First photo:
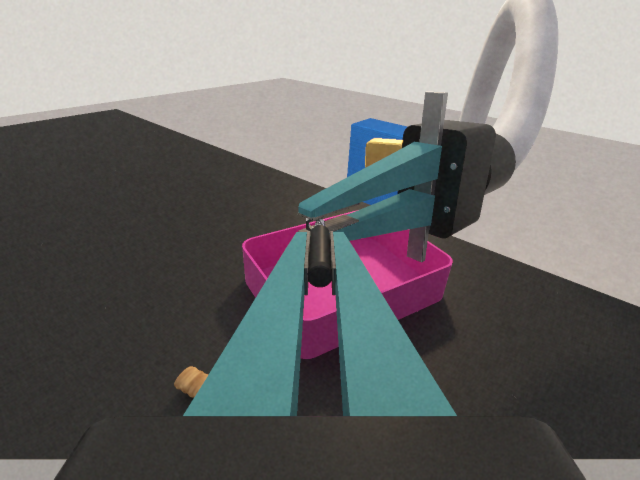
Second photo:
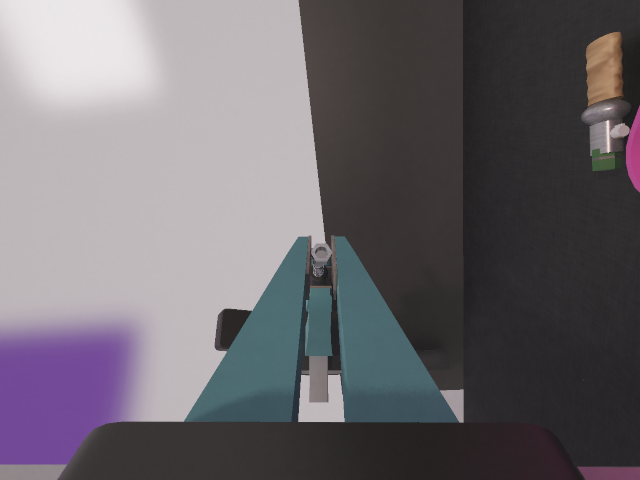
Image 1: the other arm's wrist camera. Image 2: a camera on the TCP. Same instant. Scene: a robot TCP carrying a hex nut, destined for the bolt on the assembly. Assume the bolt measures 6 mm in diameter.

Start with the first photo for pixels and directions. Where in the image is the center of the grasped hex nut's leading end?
[314, 225]
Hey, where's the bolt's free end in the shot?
[320, 223]
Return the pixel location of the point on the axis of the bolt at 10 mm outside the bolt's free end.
[320, 216]
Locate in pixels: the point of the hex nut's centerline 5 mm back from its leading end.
[314, 222]
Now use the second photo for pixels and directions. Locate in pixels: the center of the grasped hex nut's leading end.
[321, 256]
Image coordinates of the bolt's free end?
[318, 262]
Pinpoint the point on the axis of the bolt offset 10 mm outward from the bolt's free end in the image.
[318, 255]
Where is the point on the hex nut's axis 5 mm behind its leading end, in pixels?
[321, 252]
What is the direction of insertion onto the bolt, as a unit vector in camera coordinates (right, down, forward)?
[-0.01, 0.39, 0.92]
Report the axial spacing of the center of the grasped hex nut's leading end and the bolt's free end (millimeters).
0.2 mm
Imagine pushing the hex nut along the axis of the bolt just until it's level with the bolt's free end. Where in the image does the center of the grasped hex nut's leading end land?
[321, 256]
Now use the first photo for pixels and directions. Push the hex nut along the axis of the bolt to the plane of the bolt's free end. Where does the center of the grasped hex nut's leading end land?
[314, 225]
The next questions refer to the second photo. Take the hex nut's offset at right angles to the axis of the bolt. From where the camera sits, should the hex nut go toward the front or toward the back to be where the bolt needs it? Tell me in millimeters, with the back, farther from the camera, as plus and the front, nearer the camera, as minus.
-3.5 mm
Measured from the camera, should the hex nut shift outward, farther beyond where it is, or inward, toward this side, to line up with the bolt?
Inward
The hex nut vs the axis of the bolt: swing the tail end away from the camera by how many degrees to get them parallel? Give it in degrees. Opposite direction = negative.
0
